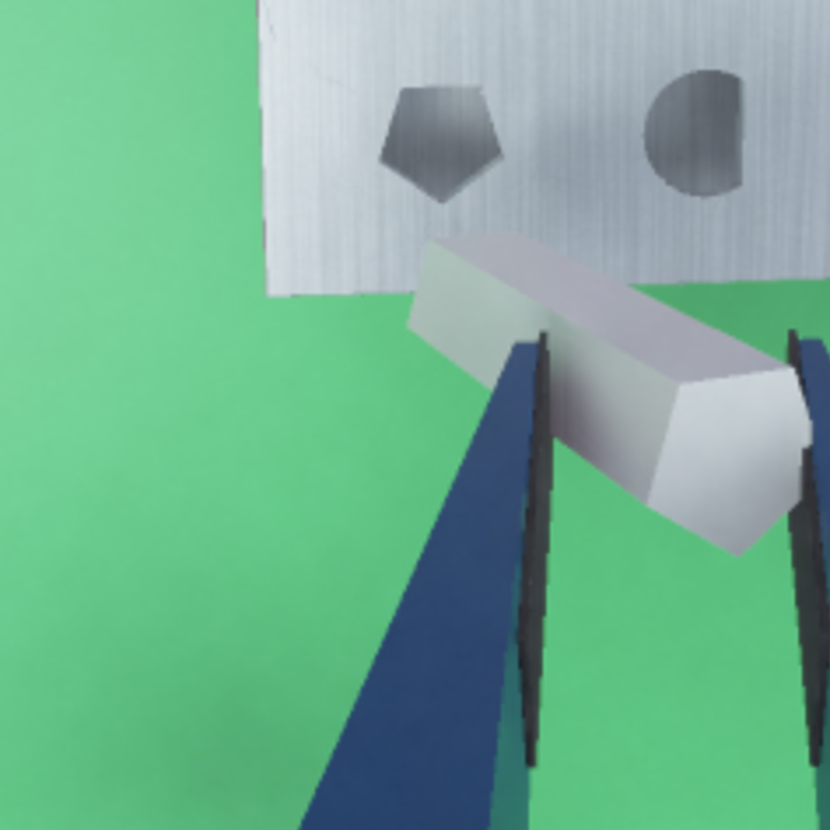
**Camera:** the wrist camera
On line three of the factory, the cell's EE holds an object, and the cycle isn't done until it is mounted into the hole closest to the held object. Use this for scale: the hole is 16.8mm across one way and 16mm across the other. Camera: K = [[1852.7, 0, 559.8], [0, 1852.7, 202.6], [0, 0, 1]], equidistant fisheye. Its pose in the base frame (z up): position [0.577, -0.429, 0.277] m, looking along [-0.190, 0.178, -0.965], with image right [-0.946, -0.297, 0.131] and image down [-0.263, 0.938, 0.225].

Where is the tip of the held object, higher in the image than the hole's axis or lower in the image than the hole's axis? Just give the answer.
lower
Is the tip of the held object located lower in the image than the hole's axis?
yes
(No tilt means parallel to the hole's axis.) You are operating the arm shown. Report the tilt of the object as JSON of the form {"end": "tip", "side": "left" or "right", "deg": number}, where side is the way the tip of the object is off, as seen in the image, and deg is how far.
{"end": "tip", "side": "left", "deg": 13.8}
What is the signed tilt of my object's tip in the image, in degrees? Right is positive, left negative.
-13.8°
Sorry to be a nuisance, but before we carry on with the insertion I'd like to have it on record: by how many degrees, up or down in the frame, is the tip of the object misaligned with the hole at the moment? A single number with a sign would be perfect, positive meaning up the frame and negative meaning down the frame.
-3.3°
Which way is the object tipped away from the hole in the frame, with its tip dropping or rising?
dropping
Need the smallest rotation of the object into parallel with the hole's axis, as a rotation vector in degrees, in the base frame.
[-7, 12, 0]
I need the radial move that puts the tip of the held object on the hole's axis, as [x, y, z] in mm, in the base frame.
[4.0, -9.5, 0.0]
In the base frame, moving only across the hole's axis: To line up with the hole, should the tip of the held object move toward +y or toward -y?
-y
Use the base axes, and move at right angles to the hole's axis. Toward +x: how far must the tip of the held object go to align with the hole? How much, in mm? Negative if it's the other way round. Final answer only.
4
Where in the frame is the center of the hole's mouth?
(441, 139)
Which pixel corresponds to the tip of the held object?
(475, 295)
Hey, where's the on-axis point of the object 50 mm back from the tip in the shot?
(657, 408)
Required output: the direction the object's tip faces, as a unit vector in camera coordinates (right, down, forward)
[-0.36, -0.15, 0.92]
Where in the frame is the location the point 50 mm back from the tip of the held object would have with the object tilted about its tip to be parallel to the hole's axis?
(525, 451)
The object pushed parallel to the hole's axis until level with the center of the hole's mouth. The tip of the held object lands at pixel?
(449, 215)
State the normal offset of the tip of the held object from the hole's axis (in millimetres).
10 mm
